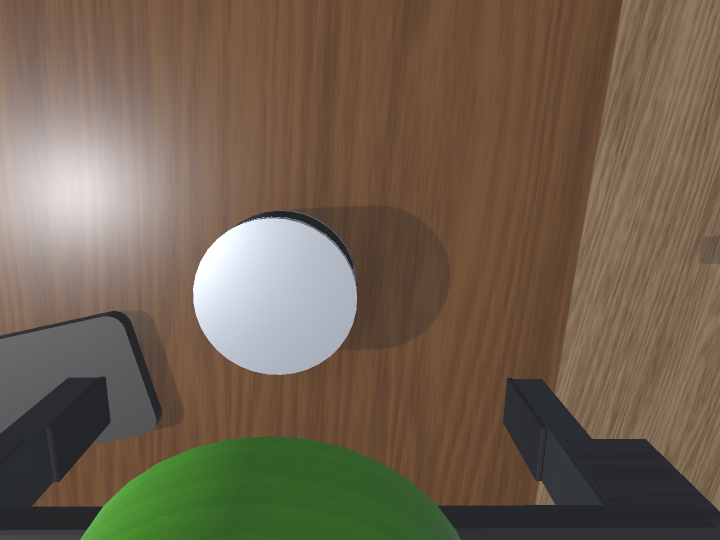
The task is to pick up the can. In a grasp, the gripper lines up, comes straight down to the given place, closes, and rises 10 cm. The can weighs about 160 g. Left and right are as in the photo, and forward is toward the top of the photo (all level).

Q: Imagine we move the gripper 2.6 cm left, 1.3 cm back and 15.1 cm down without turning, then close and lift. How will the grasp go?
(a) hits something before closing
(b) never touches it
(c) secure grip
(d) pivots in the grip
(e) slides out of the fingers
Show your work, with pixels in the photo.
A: Open fingertips: (188, 292) and (378, 293)
Their height above the table: 1.1 cm
Way in: clear.
The fingers overlap it by 2.4 cm from their tips.
Width at the pads: 8.4 cm
Once gripped, the pads press on it head-on.
Weight: about 160 g
Center of mass: (279, 290), 0.4 cm horizontally from the middle of where it's gripped
The pads can hold that.
Answer: c
